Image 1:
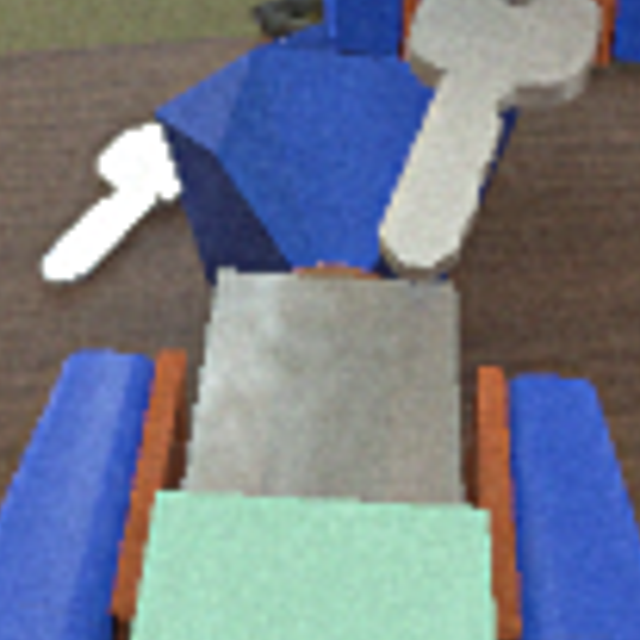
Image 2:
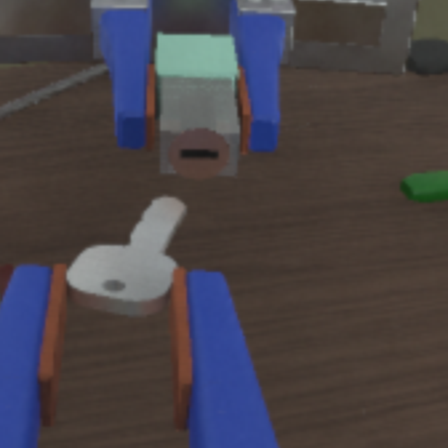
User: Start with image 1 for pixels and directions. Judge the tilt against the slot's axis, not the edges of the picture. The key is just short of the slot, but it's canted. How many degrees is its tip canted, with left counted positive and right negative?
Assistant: +14°

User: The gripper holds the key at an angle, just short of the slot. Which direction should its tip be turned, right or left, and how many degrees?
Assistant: Right, 14 degrees

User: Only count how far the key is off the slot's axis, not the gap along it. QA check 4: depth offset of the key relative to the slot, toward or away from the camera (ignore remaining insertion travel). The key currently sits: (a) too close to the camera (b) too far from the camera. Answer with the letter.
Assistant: b

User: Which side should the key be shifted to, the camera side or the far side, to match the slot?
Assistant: The camera side, 3.0 mm.

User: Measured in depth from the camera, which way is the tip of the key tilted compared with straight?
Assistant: Away from the camera

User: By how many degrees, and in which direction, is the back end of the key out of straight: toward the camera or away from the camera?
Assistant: 12°, toward the camera

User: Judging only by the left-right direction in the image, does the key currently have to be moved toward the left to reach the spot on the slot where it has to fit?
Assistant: Yes
